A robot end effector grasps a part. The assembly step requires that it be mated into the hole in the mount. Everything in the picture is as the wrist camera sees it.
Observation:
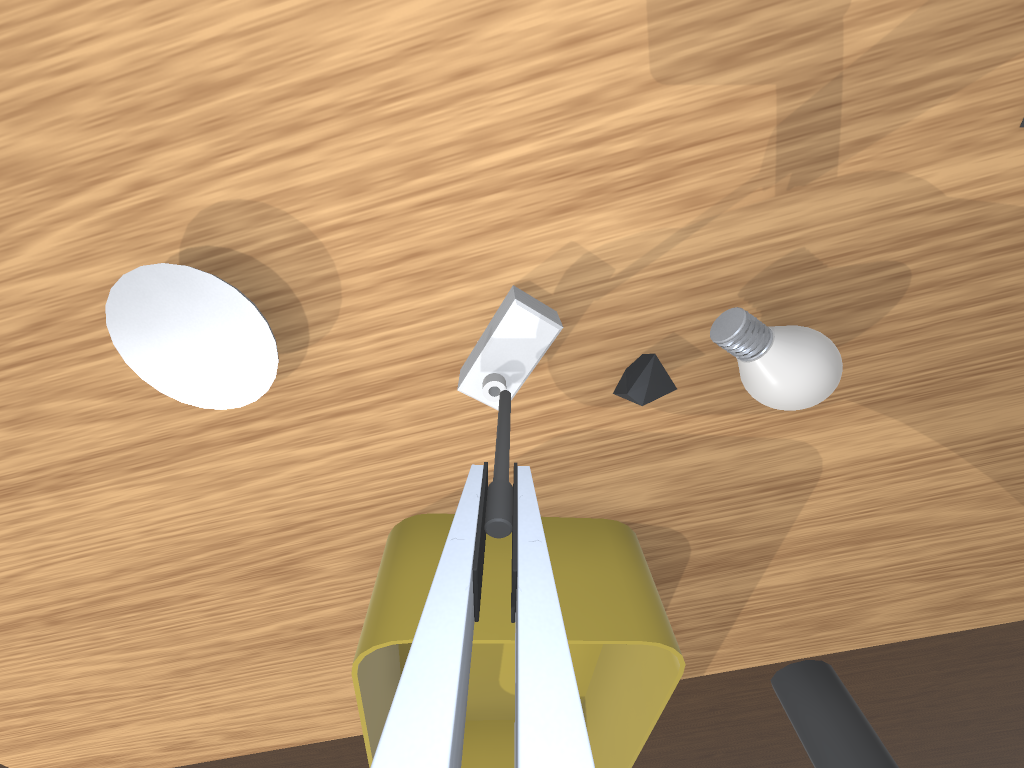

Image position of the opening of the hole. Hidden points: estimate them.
(494, 391)
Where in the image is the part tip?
(505, 394)
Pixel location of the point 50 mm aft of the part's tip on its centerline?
(500, 483)
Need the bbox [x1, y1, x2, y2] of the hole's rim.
[488, 386, 500, 396]
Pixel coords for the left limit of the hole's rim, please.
(488, 391)
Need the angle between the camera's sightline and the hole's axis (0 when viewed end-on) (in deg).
30 degrees
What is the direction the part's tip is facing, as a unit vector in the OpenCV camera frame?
[0.01, -0.49, 0.87]
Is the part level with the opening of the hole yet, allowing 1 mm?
No
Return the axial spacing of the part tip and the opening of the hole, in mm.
5.2 mm
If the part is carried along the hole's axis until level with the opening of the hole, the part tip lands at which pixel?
(505, 387)
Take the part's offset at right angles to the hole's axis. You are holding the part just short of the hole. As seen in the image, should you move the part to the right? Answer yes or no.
No
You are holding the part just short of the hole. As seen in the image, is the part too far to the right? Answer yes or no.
Yes
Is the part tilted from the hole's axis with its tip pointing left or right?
Right
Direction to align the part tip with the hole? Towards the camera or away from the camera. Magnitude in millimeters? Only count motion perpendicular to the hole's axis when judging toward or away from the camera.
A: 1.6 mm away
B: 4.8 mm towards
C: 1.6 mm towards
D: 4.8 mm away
A
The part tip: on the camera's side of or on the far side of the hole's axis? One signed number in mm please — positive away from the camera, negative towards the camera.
-1.6
